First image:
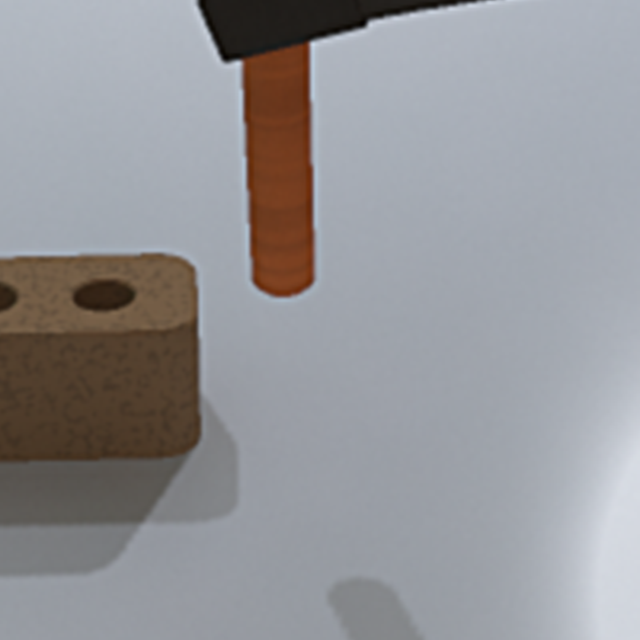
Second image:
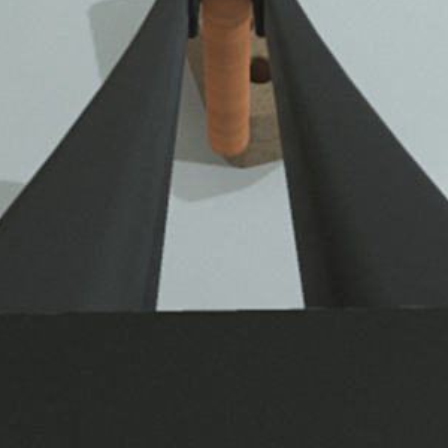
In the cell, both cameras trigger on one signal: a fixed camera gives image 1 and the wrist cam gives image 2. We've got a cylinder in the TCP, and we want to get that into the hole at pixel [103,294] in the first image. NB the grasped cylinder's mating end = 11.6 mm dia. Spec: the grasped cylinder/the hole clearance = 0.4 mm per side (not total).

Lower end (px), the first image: x=283, y=283
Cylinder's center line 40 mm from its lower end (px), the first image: x=276, y=90
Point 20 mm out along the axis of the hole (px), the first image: x=99, y=204
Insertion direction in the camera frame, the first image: [0.03, 0.89, 0.46]
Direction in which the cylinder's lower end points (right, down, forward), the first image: [0.07, 0.84, 0.54]
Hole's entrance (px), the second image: x=258, y=69
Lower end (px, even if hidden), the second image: x=227, y=140
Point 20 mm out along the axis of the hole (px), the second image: x=265, y=28
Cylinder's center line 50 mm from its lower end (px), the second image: x=226, y=11
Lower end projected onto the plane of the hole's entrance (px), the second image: x=223, y=171
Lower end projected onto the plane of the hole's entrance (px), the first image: x=283, y=354

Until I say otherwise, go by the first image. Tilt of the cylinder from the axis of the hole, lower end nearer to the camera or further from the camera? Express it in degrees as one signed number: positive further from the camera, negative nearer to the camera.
5.4

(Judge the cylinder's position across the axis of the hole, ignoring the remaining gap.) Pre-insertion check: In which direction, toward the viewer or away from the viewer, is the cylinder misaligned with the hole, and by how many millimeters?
Toward the viewer, 24.0 mm

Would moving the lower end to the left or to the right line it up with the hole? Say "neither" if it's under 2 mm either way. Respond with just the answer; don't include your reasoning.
Left

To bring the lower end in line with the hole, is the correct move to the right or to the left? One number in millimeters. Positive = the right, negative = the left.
-34.2

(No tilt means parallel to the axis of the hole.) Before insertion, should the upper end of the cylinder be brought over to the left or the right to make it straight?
right

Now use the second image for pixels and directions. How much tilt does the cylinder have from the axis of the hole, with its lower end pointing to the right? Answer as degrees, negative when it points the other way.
5.8

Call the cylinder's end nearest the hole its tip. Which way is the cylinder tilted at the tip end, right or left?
Right
